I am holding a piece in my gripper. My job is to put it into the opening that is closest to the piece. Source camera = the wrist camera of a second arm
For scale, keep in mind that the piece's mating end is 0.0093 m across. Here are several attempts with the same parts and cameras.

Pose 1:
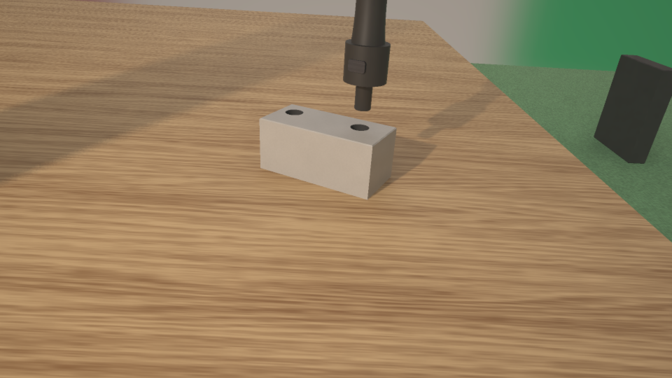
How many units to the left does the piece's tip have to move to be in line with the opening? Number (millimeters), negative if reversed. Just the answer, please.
0.6
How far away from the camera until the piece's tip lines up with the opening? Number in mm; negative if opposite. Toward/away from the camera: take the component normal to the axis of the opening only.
1.5
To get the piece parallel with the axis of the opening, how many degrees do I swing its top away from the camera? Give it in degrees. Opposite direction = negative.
0.0
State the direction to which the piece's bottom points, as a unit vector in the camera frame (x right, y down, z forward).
[-0.05, 0.88, 0.46]

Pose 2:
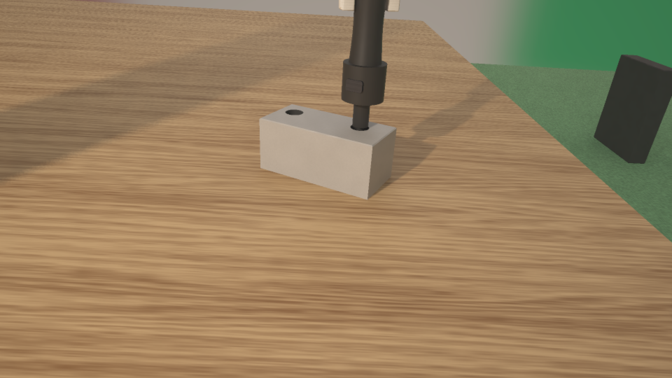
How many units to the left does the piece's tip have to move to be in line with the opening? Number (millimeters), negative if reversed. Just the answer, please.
0.2
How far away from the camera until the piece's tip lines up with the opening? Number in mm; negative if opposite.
-0.5
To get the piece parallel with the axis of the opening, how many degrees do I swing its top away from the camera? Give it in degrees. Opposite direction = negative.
0.1
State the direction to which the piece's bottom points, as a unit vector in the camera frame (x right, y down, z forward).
[-0.05, 0.88, 0.47]

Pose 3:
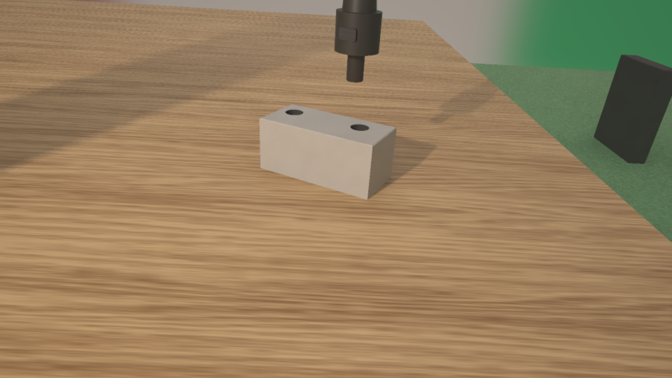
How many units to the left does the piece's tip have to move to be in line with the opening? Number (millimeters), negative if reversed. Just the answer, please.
-4.9
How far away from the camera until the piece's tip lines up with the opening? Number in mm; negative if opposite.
-0.5
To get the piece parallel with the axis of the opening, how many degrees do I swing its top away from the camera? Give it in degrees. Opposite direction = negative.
0.1
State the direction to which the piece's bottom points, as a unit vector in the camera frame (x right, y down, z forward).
[-0.05, 0.88, 0.47]

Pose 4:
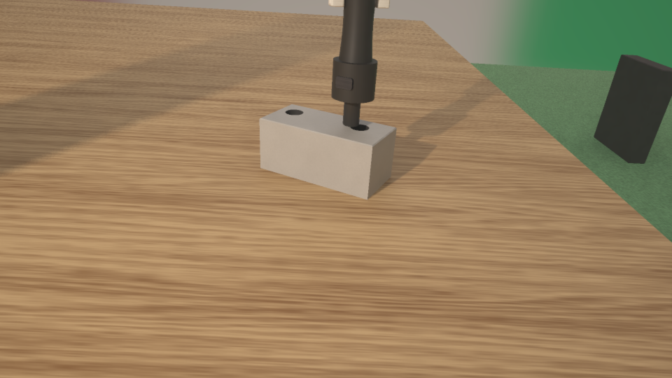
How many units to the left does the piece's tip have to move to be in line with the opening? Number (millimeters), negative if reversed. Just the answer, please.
-5.2
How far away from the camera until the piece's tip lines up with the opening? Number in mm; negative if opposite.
2.5
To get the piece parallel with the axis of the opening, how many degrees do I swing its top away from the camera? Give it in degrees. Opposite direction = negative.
-1.1
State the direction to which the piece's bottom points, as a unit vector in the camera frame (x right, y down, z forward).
[-0.05, 0.89, 0.45]

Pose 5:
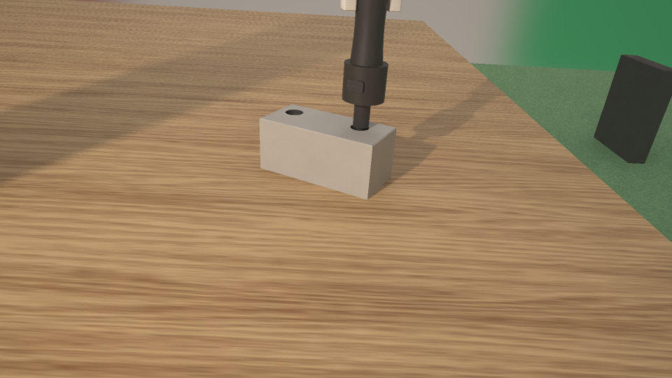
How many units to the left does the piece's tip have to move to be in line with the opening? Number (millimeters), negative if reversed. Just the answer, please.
0.5
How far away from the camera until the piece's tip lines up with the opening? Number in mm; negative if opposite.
-0.3
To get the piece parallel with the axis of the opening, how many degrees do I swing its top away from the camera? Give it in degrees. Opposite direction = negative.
-0.1
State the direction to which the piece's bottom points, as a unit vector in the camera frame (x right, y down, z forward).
[-0.06, 0.88, 0.46]

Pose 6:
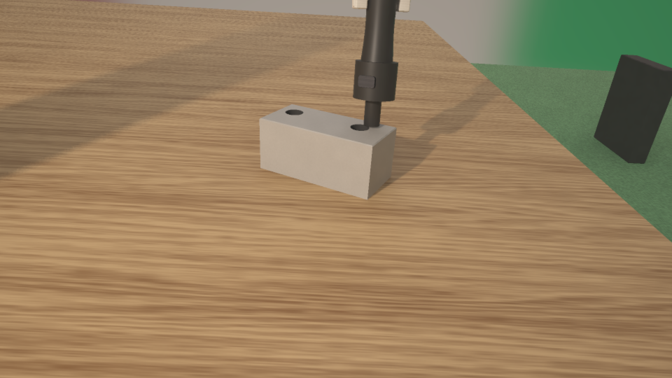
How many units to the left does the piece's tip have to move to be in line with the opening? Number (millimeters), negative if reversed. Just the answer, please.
6.6
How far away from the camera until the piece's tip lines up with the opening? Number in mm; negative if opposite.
-2.7
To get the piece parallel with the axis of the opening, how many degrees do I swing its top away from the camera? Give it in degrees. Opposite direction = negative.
-8.1
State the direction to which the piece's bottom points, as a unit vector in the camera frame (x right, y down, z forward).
[-0.06, 0.94, 0.34]
